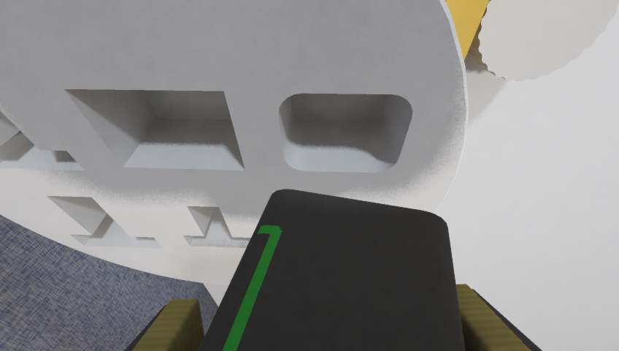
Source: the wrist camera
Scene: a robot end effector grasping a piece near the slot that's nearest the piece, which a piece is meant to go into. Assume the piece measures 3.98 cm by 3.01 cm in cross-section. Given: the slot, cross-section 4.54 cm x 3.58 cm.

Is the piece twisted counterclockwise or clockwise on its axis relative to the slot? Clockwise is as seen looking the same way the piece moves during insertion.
counterclockwise
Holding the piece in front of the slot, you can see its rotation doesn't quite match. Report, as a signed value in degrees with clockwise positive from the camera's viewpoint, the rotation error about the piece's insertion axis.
-2 degrees
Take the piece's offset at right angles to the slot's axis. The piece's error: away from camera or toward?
Toward the camera.
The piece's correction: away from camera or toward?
Away from the camera.
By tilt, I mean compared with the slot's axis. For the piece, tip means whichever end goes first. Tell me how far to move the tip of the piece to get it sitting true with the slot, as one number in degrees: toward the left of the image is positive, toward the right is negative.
11°
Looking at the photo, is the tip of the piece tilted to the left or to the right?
To the right.
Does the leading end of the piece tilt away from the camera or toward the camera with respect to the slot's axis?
away
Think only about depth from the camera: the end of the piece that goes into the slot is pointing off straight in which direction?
Away from the camera
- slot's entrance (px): [342, 138]
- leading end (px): [350, 235]
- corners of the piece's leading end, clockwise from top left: [272, 186], [449, 214], [415, 277], [284, 249]
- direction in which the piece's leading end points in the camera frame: [0.25, -0.68, 0.69]
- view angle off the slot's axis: 39°
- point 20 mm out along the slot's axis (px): [344, 178]
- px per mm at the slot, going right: 2.7
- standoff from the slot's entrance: 41.9 mm
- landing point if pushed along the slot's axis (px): [343, 132]
